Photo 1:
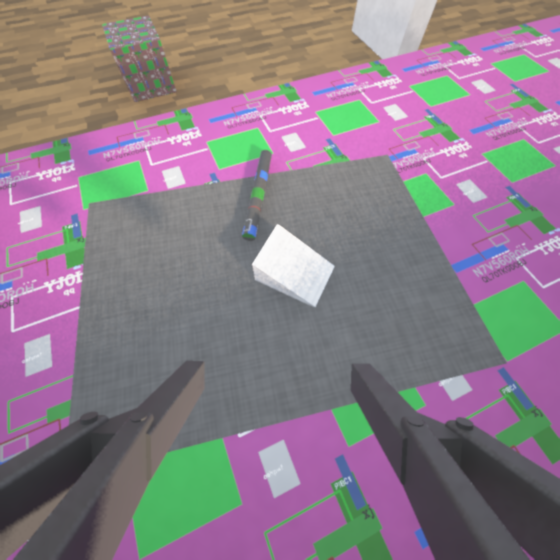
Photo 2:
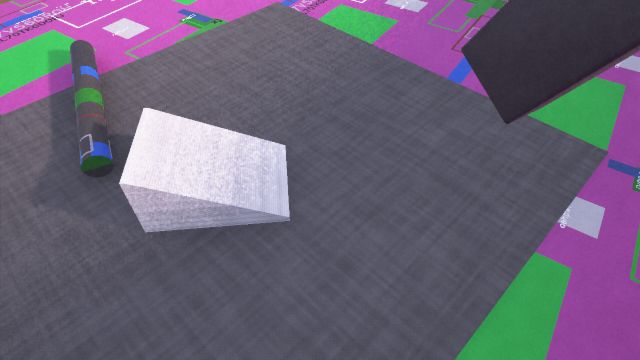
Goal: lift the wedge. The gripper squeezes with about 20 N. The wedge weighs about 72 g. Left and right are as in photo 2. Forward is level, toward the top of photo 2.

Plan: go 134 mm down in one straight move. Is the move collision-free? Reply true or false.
false
